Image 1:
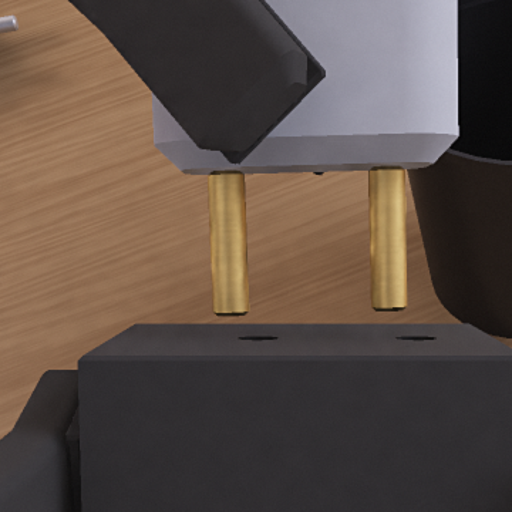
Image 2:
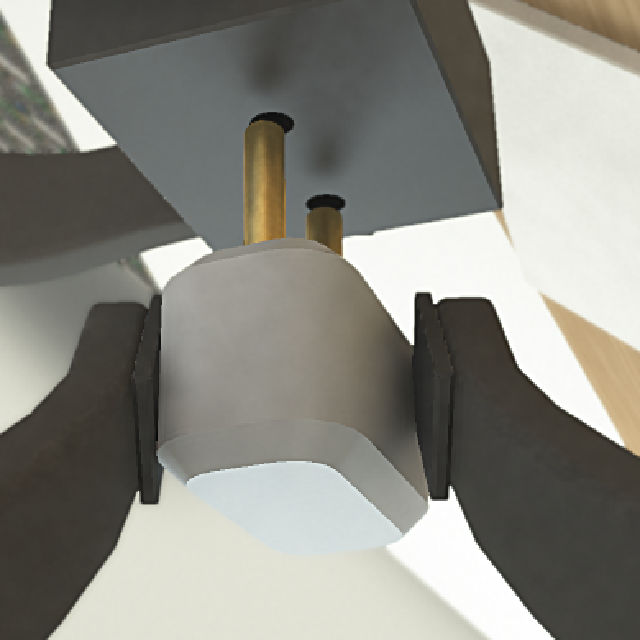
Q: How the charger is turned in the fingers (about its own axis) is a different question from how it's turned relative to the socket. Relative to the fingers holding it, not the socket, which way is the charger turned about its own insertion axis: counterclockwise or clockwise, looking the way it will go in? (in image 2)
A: Counterclockwise
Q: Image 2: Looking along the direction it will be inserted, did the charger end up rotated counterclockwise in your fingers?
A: Yes
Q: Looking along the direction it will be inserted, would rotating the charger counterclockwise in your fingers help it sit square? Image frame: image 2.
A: No
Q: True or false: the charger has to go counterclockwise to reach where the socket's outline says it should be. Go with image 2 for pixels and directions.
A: False.
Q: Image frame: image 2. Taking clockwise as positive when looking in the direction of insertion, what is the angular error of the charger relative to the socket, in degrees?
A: -2°
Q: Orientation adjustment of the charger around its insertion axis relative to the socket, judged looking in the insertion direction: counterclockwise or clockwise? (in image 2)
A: clockwise
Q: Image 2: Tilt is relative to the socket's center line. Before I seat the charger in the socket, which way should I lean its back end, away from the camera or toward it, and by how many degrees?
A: Away from the camera, by 2 degrees.
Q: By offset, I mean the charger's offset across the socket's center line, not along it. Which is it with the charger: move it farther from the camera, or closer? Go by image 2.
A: Move it farther from the camera, 3 mm.
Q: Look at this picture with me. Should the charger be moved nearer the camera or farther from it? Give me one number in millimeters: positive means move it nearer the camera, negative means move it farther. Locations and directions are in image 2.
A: -3 mm
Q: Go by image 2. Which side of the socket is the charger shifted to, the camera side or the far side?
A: The camera side, 3 mm.
